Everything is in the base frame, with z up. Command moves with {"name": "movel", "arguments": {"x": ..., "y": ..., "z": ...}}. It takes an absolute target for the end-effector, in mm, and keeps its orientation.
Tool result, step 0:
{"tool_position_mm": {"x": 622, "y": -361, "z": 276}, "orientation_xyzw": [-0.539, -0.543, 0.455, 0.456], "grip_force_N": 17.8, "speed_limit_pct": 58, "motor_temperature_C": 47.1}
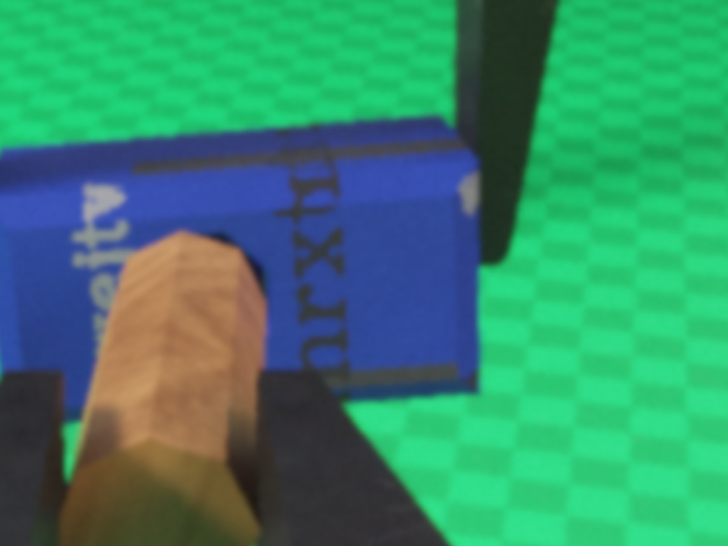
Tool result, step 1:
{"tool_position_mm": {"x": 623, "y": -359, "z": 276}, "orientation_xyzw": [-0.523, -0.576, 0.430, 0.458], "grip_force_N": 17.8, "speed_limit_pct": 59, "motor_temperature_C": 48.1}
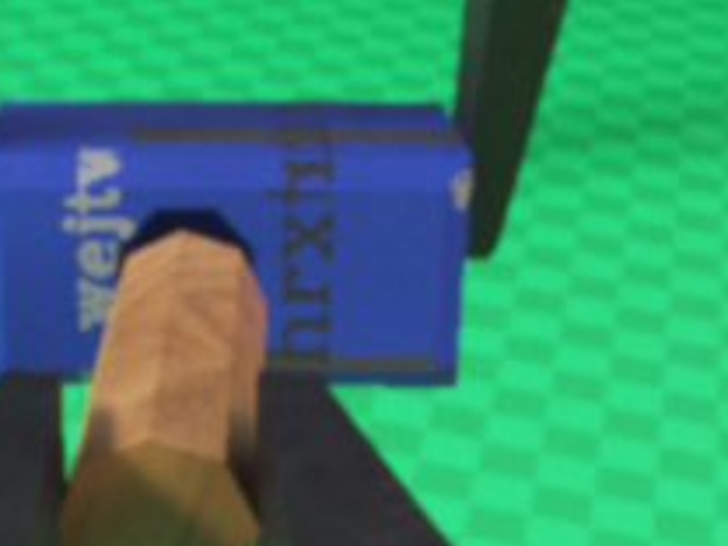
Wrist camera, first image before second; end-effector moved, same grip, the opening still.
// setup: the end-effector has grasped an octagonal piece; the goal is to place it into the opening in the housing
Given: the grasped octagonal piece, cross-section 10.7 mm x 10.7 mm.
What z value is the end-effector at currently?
276 mm
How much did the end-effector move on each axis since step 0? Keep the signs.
{"x": 1, "y": 2, "z": 0}
